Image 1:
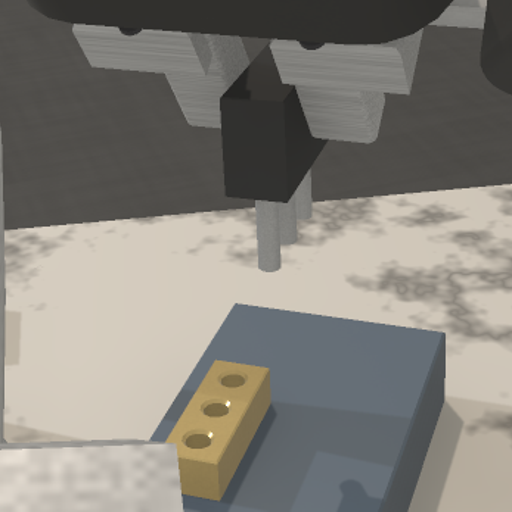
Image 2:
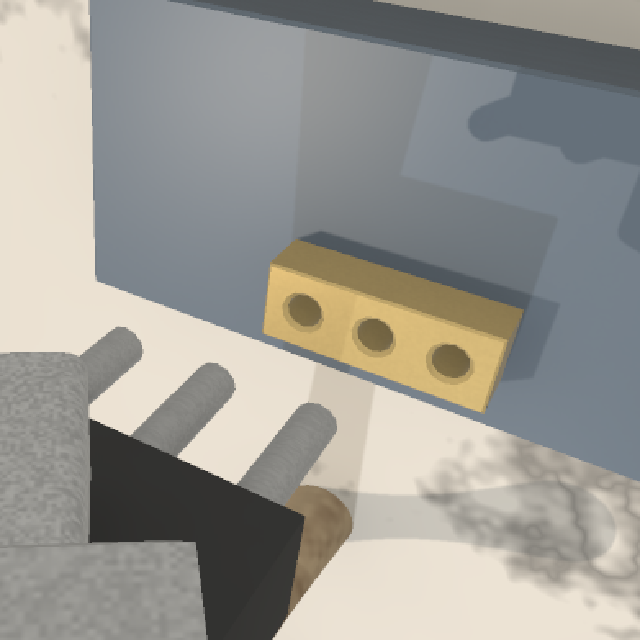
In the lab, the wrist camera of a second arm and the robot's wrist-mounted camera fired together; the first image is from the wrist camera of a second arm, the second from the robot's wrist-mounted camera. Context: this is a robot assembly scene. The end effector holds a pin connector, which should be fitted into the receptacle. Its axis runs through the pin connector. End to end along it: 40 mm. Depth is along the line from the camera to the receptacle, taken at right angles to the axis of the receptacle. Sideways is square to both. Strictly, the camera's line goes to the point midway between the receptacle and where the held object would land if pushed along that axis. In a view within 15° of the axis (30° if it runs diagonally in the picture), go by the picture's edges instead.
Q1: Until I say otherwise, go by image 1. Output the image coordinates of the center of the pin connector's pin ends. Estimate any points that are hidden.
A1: (286, 240)
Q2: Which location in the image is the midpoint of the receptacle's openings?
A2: (216, 407)
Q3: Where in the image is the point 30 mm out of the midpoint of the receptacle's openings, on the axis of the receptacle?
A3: (209, 292)
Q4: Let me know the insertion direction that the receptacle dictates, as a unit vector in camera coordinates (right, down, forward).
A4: [0.06, 0.93, 0.36]
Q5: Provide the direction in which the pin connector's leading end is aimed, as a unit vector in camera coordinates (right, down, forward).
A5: [0.06, 0.93, 0.35]
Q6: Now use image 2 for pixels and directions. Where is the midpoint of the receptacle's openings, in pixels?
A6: (373, 337)
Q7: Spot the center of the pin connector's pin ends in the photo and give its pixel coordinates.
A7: (216, 381)
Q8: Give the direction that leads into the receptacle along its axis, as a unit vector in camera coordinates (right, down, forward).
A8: [0.51, -0.49, 0.71]
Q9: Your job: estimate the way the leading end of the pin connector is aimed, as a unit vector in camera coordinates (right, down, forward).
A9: [0.51, -0.50, 0.70]
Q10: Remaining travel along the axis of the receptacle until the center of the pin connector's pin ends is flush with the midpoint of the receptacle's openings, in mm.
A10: 42.1 mm
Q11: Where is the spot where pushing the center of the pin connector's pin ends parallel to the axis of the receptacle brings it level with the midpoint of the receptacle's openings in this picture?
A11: (358, 233)
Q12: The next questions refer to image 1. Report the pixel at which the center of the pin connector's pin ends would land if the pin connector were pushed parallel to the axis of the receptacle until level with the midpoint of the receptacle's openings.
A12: (292, 405)
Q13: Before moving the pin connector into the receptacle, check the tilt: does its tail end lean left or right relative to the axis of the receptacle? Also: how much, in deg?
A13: 0°
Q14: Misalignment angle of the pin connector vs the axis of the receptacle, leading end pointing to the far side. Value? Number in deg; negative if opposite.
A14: 0
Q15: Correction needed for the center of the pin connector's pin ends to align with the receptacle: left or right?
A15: left
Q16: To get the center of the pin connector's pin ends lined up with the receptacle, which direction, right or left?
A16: left
